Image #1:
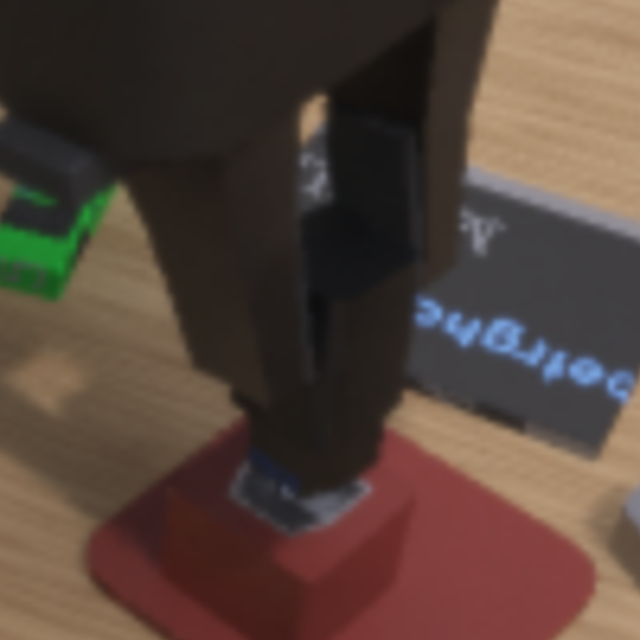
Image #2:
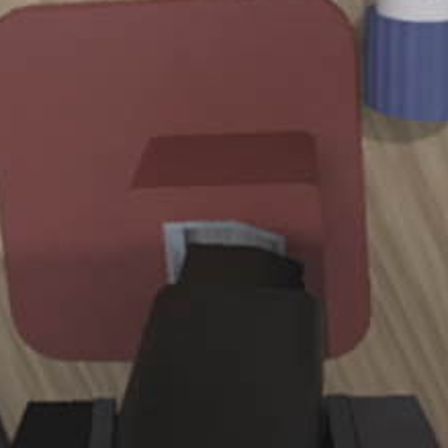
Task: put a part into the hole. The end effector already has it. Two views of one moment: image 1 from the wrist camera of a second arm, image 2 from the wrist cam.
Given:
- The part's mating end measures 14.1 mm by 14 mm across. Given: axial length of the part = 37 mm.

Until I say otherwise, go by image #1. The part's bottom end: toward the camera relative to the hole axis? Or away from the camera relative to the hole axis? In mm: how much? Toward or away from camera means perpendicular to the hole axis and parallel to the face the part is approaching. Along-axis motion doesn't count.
Toward, 4.5 mm

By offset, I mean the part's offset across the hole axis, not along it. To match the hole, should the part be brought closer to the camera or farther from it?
Farther

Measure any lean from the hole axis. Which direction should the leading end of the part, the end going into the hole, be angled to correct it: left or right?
left

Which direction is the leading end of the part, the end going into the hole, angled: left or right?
right

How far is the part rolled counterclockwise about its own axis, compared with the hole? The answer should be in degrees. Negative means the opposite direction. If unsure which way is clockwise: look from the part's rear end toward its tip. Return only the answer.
-3

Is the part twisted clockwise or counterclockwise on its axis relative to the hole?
Clockwise

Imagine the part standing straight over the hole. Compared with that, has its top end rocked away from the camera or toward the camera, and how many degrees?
Away from the camera, 4 degrees.

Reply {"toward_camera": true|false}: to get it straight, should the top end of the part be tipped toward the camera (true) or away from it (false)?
{"toward_camera": true}
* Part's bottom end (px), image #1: (305, 461)
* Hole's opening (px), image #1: (293, 487)
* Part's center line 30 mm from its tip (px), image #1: (329, 291)
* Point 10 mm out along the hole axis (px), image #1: (302, 439)
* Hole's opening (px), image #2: (227, 277)
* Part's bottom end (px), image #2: (247, 295)
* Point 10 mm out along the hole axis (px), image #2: (221, 318)
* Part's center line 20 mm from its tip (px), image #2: (230, 410)
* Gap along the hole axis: 10.2 mm
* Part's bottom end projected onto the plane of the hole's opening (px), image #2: (250, 255)
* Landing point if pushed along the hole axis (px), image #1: (296, 511)

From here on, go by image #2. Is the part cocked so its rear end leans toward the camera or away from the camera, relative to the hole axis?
Away
